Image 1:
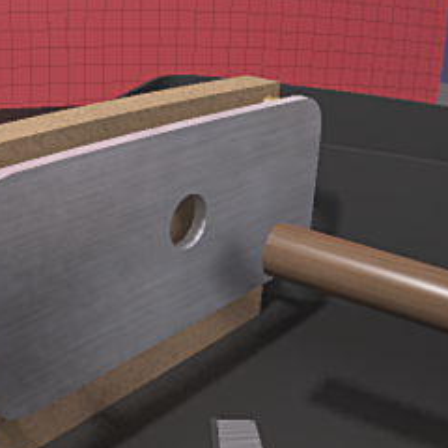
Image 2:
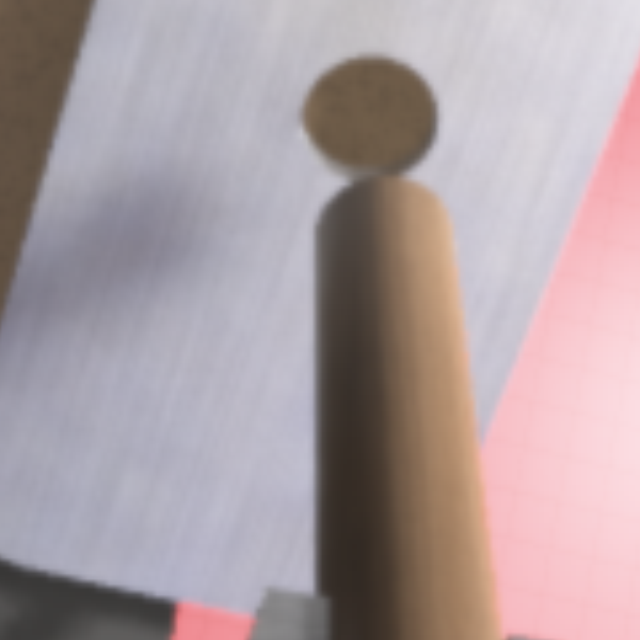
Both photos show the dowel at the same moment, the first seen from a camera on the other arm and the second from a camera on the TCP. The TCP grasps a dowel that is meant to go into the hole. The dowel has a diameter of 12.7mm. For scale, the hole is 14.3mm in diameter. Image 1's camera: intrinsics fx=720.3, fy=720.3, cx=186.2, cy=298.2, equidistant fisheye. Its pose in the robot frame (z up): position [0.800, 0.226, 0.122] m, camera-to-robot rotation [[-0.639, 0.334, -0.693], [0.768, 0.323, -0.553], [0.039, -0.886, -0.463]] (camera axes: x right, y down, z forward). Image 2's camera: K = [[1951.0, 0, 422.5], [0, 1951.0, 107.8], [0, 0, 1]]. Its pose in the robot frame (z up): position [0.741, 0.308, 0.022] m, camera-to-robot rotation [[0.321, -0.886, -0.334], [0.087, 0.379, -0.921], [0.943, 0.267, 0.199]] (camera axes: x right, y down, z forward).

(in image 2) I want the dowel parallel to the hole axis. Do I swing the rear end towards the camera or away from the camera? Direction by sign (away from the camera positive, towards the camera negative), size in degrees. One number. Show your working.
If it were straight, the dowel would be seen about 26° from end-on
It's seen about 31° from end-on
Its rear end leans 31 - 26 = 5° away from the camera, so its tip points towards the camera
So: -5
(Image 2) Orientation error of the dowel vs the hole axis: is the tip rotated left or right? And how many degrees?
3° right
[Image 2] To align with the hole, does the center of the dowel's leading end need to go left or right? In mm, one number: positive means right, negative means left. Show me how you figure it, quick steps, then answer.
Tip at [383, 235], hole at [369, 120]
Gap along the axis ≈ 24.7 mm
Pushed straight in, it lands at [367, 130]
Its miss has a component of 4.0 px left
Scale that way ≈ 9.72 px/mm
Offset = 4.0 / 9.72 = 0.4 mm
So: 0.4
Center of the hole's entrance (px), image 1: [188, 221]
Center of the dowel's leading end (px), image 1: [275, 248]
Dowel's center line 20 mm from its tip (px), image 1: [356, 273]
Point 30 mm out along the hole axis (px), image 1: [292, 257]
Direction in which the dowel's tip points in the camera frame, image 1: [-0.83, -0.29, 0.48]
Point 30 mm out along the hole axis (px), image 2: [390, 250]
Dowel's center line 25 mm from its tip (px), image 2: [393, 398]
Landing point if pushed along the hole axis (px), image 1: [191, 220]
